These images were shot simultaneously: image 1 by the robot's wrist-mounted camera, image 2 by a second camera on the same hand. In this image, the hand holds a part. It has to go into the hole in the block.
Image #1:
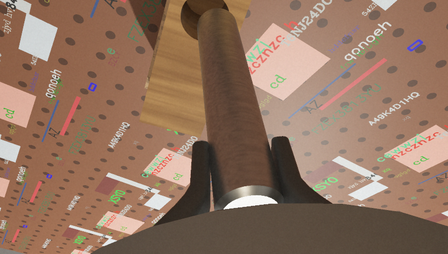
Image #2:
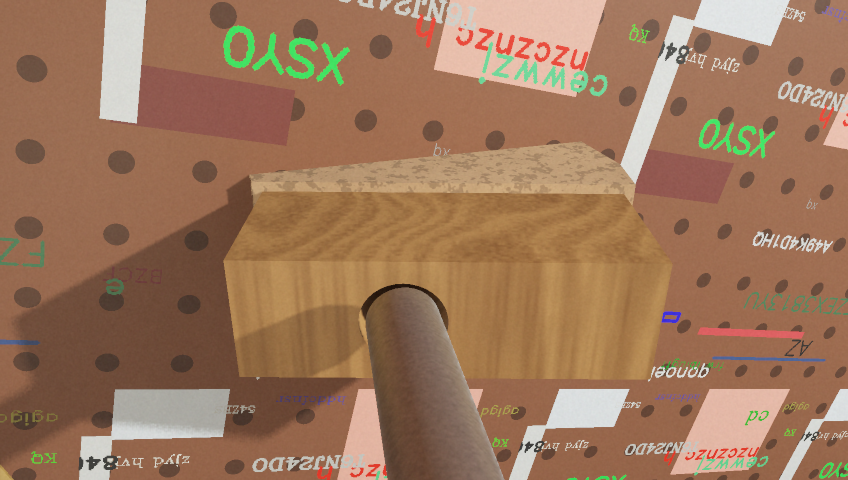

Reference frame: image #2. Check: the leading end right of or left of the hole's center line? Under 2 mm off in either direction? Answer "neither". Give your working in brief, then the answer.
Leading end at [402, 319], hole at [403, 322]
Gap along the axis ≈ 6.3 mm
Pushed straight in, it lands at [402, 304]
Its miss has a component of 1.4 px left
Scale that way ≈ 4.21 px/mm
Offset = 1.4 / 4.21 = 0.3 mm
Final answer: neither
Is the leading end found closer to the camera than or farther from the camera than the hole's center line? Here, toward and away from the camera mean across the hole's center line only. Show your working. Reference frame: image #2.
Image #2: leading end at [402, 319], hole at [403, 322]
Image #1: leading end at [216, 25], hole at [205, 17]
Let g be the gap along the axis, d the offset away from image #2's camera, and s the offset to the right in image #2
s ≈ -0.3 mm
In image #2 it looks -0.8 mm out along the axis: 0.55 g + 0.84 d = -0.8
In image #1 it looks 5.0 mm across the axis (right is positive): -0.95 d - 0.32 s = 5.0
Solving: g = 6.4 mm, d = -5.2 mm
Final answer: closer
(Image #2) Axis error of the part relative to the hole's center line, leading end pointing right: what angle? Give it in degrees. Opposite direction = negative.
-8
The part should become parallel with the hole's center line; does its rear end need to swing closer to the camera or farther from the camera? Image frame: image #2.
farther
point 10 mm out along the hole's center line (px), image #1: [205, 24]
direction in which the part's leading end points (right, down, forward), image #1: [-0.10, -0.68, 0.73]
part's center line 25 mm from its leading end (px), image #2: [416, 375]
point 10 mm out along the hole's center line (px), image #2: [402, 347]
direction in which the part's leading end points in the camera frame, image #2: [-0.14, -0.33, 0.93]
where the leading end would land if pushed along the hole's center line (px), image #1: [216, 21]
